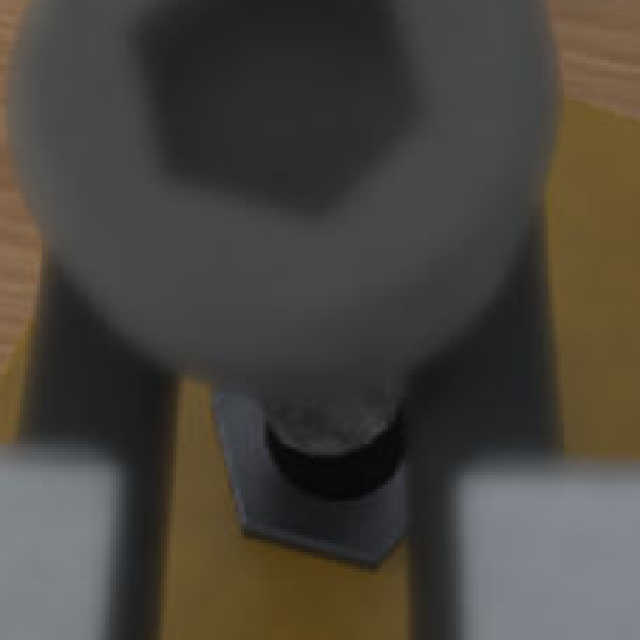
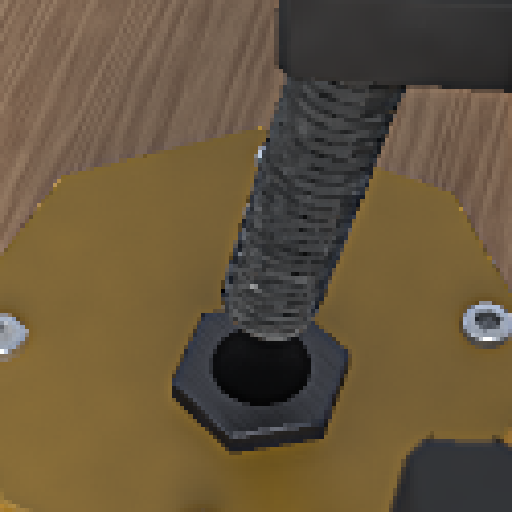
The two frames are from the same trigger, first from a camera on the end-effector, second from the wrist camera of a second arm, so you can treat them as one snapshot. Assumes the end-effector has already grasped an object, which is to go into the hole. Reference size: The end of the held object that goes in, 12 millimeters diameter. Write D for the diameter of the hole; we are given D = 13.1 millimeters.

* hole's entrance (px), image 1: [338, 423]
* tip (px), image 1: [328, 378]
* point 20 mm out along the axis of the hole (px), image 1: [347, 343]
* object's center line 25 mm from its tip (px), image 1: [319, 319]
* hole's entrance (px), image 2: [261, 365]
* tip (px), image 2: [268, 302]
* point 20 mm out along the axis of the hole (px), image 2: [263, 264]
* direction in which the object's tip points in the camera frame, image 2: [-0.15, 0.51, 0.85]
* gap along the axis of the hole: 15 mm
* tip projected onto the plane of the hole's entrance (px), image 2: [266, 373]
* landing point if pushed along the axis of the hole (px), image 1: [323, 433]

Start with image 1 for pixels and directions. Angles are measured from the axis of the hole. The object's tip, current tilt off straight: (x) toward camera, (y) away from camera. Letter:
y

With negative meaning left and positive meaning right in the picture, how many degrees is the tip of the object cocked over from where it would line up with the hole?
2°

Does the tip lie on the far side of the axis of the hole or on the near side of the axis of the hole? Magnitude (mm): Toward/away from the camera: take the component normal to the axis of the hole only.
1 mm to the near side

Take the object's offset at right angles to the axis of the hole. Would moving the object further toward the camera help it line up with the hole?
No

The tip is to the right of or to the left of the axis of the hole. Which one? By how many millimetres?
1 mm left

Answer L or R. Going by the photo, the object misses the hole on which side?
L

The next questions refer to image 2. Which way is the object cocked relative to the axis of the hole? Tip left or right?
left

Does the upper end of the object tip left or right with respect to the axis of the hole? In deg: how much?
10° right
